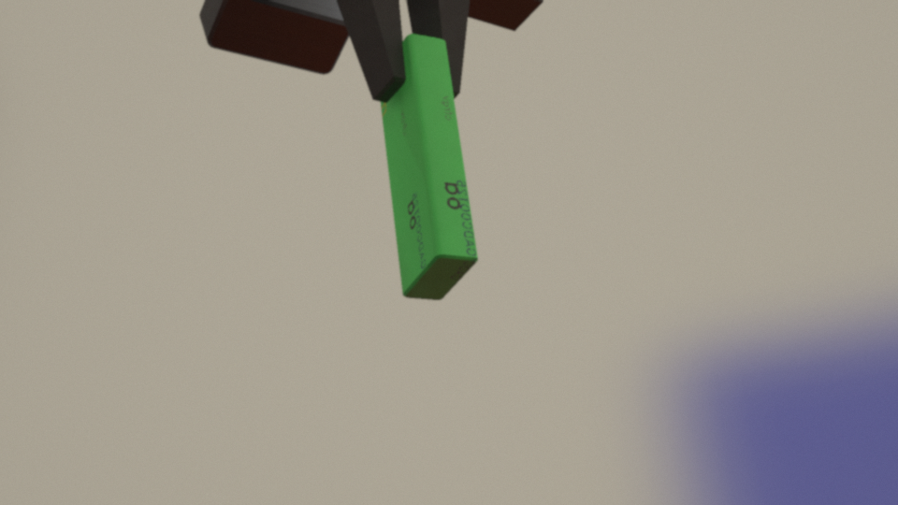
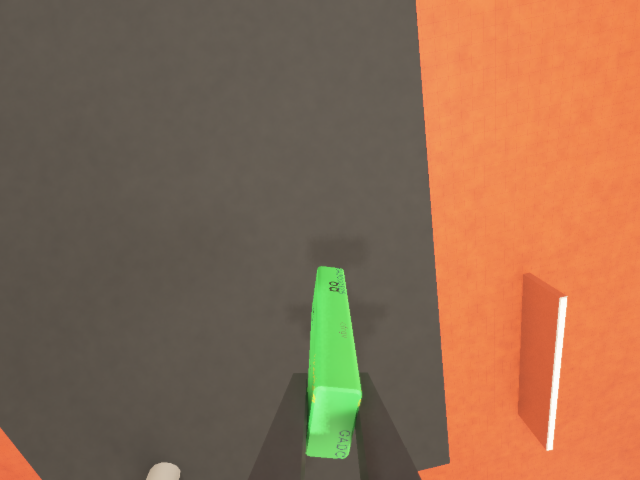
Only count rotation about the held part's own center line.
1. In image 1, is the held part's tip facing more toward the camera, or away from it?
Toward
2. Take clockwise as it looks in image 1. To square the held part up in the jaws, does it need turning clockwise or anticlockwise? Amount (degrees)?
Clockwise, 8 degrees
